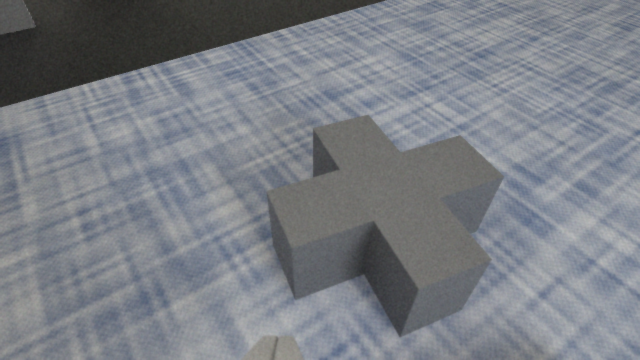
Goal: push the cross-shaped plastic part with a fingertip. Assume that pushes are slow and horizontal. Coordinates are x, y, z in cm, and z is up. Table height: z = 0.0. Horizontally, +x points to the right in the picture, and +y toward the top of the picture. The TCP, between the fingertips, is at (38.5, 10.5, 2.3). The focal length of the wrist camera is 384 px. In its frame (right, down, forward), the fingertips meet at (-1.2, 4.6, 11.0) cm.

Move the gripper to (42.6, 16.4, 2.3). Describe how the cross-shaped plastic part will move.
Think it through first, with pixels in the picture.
The push goes from (278, 341) to (393, 191).
In the picture, it goes mostly up.
The center of mass is at (382, 213). Projected to the push's height, it's at (384, 202).
The push's line passes through the center of mass.
Pushing up, through the center of mass, slides it with almost no turn.
Answer: It slides along with almost no turn.
